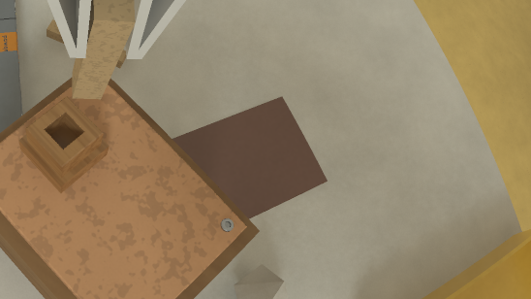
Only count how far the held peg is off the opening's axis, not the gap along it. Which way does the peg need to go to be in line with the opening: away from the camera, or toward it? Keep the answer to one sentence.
It needs to go toward the camera.
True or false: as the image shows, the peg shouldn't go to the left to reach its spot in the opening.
False
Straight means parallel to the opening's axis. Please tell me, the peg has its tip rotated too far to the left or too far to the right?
Too far to the left.
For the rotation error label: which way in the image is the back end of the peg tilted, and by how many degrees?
Right, 4°
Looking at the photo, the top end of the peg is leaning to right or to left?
right
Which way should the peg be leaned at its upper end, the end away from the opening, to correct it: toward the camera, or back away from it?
Back away from it
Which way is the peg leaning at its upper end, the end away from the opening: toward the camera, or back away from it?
Toward the camera
